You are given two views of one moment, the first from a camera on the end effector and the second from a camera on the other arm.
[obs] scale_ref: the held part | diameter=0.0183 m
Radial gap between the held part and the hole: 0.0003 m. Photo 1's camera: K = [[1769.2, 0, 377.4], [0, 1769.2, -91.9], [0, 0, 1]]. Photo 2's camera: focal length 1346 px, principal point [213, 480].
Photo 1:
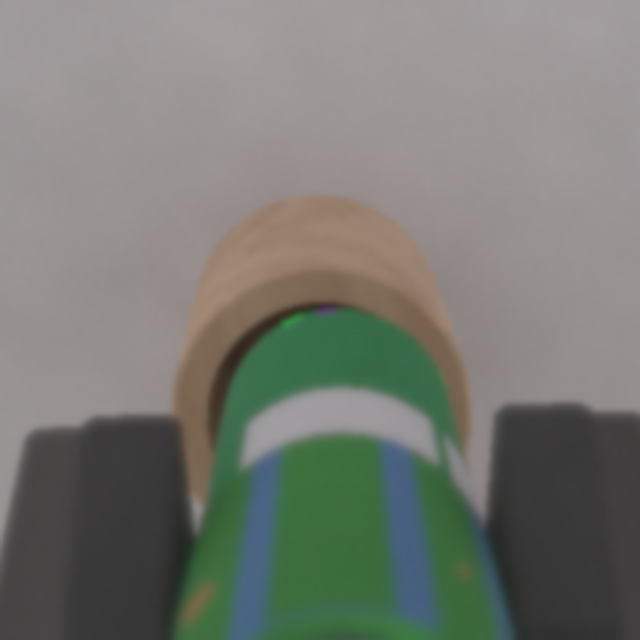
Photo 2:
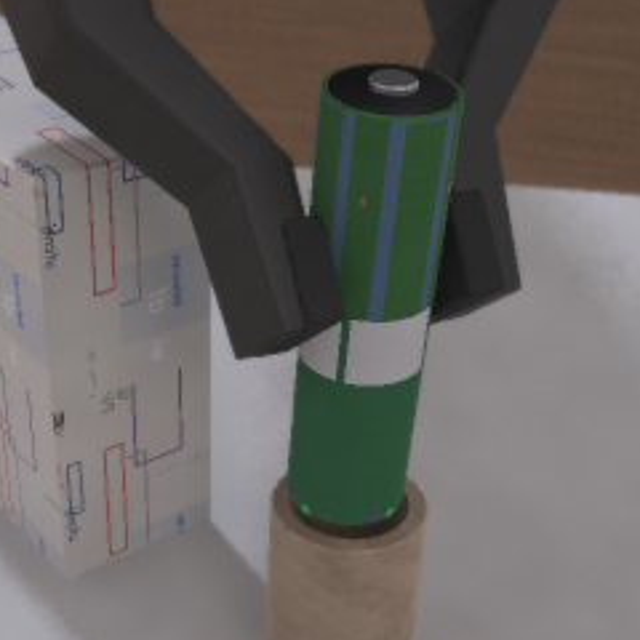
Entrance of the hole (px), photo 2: [349, 501]
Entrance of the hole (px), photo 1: [322, 416]
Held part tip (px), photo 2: [344, 489]
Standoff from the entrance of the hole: 3.1 mm
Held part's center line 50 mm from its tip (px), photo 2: [379, 196]
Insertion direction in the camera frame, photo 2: [0.00, 0.80, 0.60]
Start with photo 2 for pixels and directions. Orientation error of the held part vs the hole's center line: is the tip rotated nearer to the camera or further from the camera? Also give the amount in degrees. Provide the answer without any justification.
Further, 1 degree
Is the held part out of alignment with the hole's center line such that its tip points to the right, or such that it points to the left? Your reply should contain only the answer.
Left
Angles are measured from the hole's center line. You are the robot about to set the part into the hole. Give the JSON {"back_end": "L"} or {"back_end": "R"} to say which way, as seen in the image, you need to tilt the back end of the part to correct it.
{"back_end": "L"}
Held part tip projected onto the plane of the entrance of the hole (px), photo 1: [337, 410]
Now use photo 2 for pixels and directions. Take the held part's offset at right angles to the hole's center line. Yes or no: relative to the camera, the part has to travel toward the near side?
No
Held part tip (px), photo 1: [338, 421]
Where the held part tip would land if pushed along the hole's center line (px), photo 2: [343, 505]
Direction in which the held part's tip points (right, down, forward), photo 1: [-0.03, 0.02, 1.00]
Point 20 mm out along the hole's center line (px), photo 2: [357, 395]
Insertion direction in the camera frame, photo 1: [-0.05, -0.02, 1.00]
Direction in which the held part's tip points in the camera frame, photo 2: [-0.03, 0.78, 0.62]
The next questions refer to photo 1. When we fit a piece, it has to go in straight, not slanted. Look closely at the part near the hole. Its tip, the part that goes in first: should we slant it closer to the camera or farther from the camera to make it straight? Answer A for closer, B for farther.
A
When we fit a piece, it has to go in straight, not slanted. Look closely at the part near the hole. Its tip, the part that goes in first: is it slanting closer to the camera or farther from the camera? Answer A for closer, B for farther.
B
